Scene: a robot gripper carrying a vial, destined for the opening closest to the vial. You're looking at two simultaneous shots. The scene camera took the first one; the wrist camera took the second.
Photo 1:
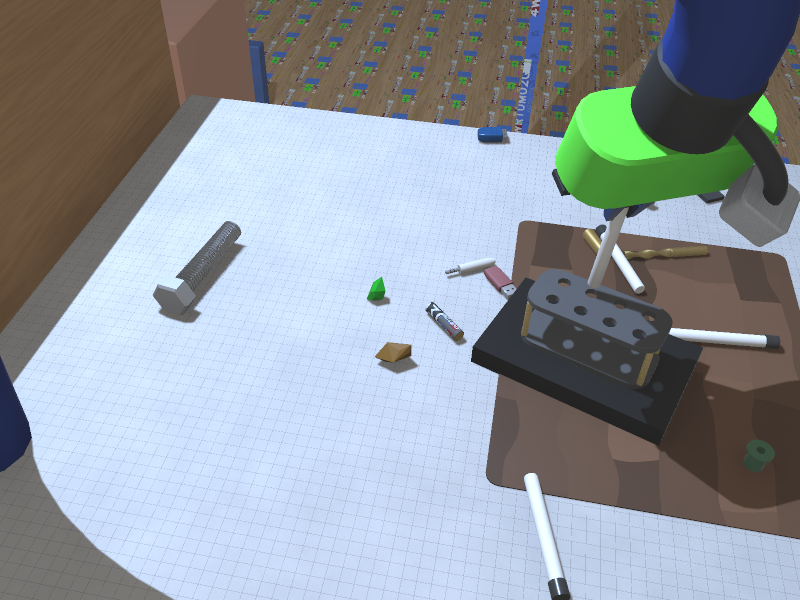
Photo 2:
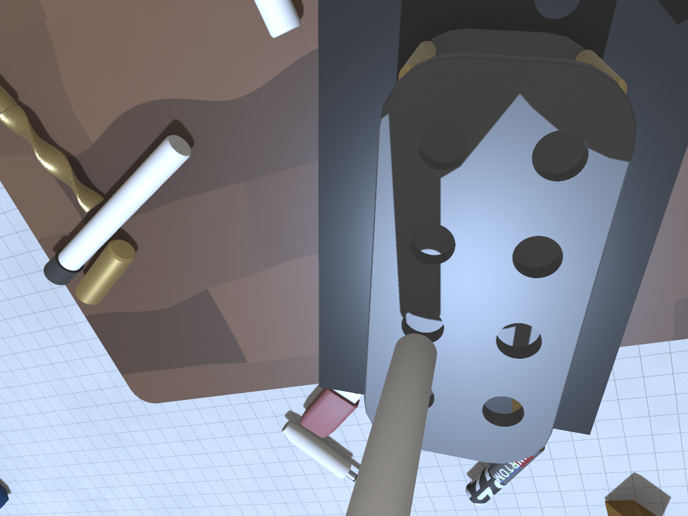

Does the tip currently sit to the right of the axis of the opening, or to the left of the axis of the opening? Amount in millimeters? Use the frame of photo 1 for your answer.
Left, 0.5 mm

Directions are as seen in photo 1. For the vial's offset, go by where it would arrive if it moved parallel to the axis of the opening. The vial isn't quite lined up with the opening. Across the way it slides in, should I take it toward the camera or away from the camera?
toward

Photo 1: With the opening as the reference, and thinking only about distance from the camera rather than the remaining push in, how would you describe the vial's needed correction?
Closer to the camera

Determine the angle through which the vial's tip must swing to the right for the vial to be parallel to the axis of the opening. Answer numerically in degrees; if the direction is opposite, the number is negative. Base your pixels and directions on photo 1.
+4

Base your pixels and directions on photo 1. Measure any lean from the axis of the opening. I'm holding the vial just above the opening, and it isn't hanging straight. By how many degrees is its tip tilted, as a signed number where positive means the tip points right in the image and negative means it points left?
-4°
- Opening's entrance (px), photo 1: [592, 293]
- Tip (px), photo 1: [593, 284]
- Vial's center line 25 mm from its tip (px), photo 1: [602, 260]
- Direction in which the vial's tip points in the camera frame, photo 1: [-0.09, 0.72, 0.69]
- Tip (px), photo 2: [416, 349]
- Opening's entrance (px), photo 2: [422, 326]
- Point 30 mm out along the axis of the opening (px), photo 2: [407, 410]
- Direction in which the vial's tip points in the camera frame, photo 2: [0.24, -0.41, 0.88]
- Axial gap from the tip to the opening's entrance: 8.8 mm
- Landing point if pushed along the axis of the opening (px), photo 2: [420, 328]
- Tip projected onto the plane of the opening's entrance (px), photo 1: [591, 292]
